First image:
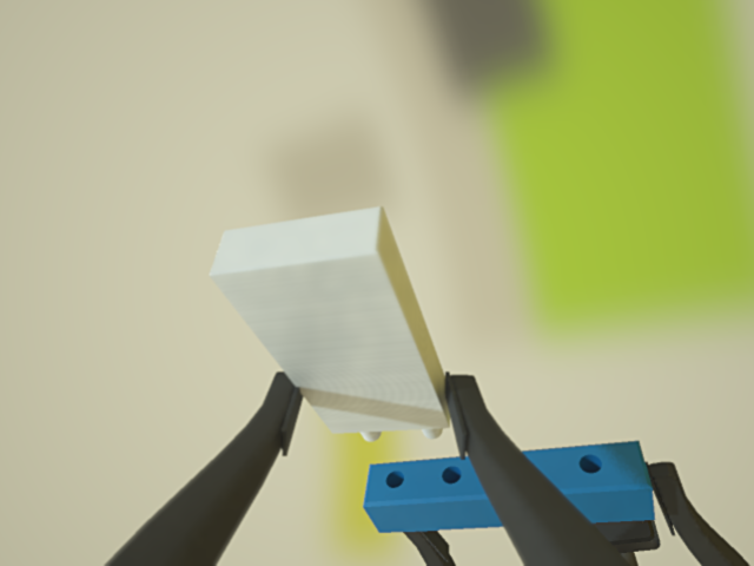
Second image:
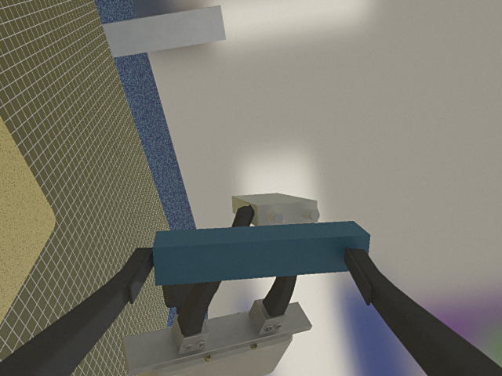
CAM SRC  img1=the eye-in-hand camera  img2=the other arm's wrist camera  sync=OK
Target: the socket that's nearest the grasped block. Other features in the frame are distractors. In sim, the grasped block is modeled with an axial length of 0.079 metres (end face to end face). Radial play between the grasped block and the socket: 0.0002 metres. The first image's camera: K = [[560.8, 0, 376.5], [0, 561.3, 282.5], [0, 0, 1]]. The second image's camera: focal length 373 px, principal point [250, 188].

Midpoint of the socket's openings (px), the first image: [422, 477]
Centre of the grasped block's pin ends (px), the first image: [402, 432]
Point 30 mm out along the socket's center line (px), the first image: [390, 413]
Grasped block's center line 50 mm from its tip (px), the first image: [346, 332]
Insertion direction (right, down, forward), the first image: [0.33, 0.76, 0.56]
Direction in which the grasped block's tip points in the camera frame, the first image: [0.27, 0.62, 0.74]
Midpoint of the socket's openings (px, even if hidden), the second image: [309, 237]
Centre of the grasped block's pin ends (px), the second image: [297, 217]
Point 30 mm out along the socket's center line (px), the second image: [290, 213]
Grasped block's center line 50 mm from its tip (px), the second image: [267, 206]
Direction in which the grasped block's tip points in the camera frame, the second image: [0.23, 0.05, -0.97]
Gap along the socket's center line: 19.2 mm
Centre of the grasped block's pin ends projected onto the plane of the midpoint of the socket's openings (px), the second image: [310, 233]
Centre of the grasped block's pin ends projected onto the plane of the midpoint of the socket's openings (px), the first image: [422, 471]
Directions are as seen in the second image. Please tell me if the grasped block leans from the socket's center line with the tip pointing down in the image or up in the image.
Up
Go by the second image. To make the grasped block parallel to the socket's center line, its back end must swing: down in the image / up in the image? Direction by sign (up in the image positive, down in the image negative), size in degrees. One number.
+12
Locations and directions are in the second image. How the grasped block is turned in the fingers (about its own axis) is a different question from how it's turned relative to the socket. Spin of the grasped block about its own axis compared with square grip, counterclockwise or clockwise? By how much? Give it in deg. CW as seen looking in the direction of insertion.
Clockwise, 4°
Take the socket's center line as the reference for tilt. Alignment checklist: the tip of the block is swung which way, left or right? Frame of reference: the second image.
right
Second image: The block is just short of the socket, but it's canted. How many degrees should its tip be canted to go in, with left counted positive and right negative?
+5°
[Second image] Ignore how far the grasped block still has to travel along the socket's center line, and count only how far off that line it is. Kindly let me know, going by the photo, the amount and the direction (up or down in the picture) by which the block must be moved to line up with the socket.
Down, 2.0 mm
